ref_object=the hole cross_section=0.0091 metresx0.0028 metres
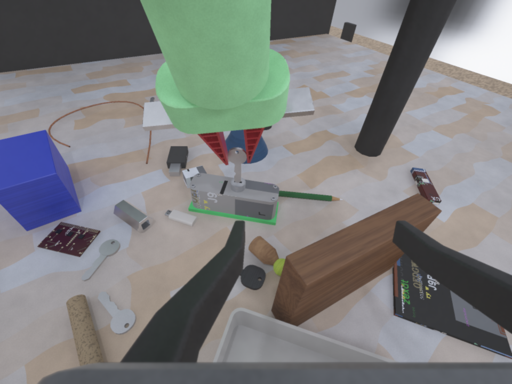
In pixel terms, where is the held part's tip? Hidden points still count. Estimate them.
(237, 182)

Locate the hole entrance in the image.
(238, 181)

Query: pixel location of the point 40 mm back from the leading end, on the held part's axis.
(237, 154)

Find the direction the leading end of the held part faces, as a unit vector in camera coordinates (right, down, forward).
[-0.05, 0.68, 0.74]

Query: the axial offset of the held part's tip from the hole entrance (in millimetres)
2.9 mm

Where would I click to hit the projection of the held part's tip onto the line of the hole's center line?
(238, 179)

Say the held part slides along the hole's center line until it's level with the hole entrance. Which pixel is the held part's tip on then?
(237, 184)

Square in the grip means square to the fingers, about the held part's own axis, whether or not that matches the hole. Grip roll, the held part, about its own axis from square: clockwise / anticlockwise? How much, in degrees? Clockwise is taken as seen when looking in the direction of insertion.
Unclear from this view: somewhere between 48° clockwise and 0°. I'd look again from closer, or from another side.

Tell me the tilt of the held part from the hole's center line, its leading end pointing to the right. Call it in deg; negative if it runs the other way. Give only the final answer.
1

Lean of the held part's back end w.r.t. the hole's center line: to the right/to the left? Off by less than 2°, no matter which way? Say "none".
none

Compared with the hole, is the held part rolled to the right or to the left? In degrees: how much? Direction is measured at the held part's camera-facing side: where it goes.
Hard to tell from this view: probably between 2° left and 47° right. I'd look again from closer, or from another side.
